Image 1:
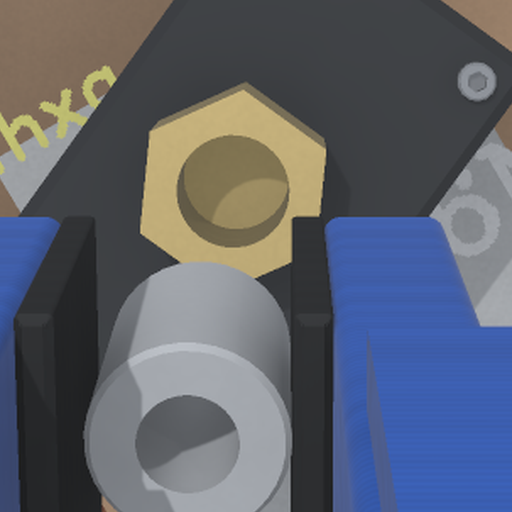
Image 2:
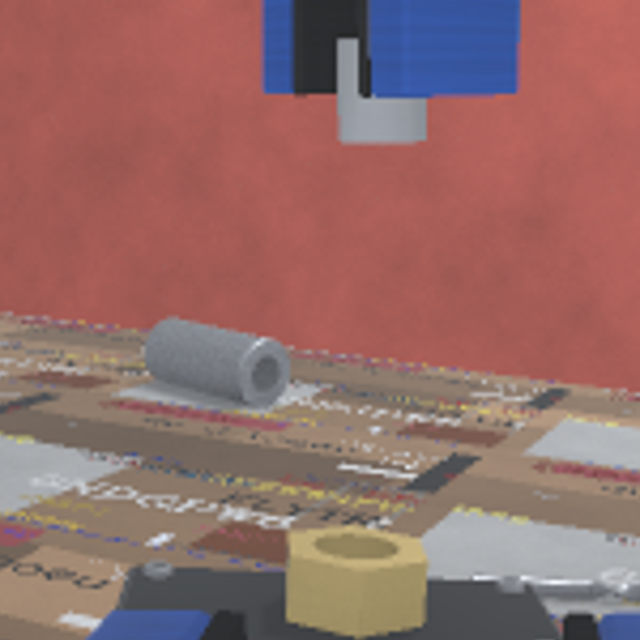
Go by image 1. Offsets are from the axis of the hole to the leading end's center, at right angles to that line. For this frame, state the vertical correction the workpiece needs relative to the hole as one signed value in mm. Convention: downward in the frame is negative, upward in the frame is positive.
+1 mm
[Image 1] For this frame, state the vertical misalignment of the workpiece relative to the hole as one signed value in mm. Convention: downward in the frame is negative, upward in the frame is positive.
-1 mm
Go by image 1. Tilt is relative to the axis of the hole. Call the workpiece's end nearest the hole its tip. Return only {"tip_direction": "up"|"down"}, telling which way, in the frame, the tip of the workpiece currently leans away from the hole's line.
{"tip_direction": "up"}
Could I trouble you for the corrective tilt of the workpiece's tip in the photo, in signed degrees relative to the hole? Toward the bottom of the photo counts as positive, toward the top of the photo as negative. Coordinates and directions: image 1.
+7°
